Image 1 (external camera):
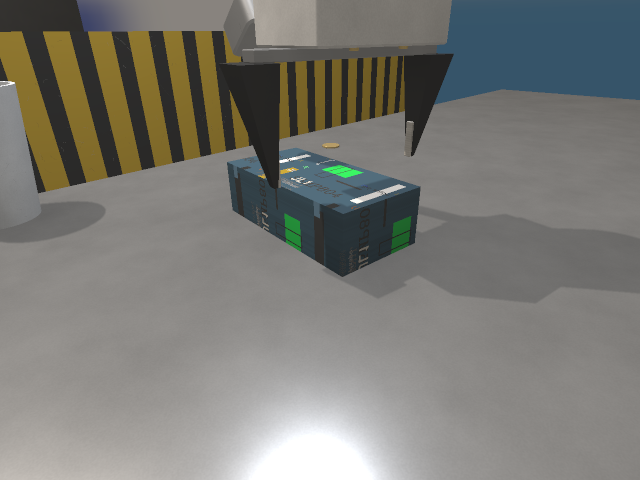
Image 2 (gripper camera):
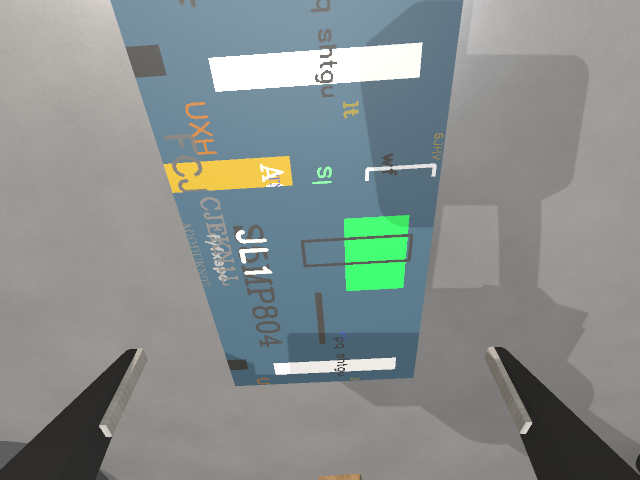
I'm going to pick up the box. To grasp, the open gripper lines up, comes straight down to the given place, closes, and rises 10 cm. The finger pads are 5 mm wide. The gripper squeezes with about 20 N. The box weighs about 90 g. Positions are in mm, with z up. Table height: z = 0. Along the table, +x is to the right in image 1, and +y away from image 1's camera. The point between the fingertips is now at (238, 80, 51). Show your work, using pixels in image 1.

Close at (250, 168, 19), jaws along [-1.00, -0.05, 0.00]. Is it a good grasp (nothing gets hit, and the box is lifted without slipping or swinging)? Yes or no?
Open fingertips: (296, 177) and (413, 174)
Their height above the table: 19 mm
Way in: a finger hits the box at (293, 152).
Answer: No
